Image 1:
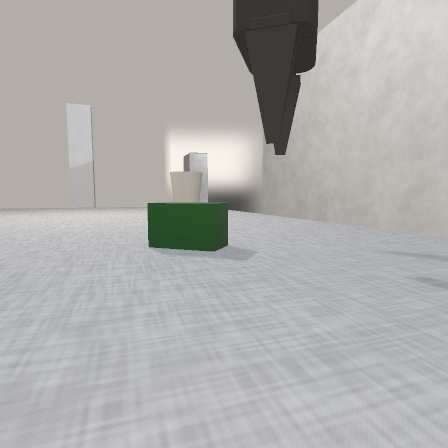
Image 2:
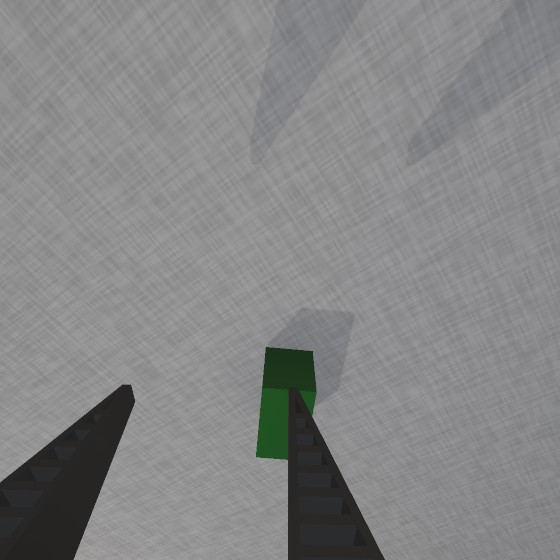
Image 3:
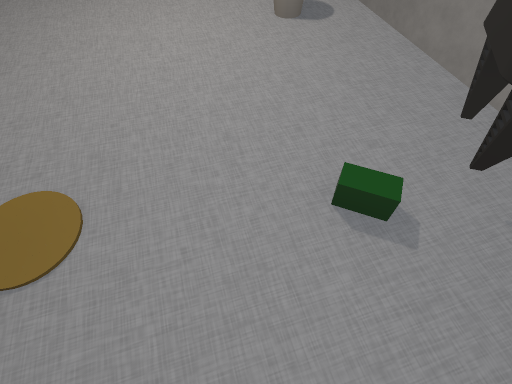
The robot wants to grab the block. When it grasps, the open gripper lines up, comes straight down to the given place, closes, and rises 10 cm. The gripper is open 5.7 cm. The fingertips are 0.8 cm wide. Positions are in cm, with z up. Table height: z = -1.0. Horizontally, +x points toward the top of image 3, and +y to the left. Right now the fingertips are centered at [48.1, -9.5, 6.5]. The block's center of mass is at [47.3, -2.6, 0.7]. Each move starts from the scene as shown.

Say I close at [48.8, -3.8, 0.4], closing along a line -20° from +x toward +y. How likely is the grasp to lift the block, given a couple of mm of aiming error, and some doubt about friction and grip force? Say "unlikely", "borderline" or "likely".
unlikely

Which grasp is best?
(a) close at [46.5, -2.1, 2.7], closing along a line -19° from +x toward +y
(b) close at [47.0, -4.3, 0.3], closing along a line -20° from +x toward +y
(b)

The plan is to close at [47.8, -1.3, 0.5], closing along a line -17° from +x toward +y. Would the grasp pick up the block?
Yes

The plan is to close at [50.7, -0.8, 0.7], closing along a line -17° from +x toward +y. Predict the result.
A finger hits the block on the way in.

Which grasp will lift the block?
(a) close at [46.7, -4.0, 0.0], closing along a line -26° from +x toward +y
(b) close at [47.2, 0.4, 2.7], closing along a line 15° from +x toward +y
(a)

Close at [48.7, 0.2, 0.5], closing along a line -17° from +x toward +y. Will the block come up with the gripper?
Yes

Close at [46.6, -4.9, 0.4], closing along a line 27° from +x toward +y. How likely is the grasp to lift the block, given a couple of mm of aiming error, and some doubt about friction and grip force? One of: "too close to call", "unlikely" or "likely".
unlikely

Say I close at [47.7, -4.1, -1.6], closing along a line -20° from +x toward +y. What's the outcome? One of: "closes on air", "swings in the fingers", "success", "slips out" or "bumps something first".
bumps something first

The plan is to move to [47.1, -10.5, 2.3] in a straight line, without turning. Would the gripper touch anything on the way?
No

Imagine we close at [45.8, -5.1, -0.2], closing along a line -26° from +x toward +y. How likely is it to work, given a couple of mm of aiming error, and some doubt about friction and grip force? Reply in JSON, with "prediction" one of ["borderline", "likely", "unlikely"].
{"prediction": "likely"}
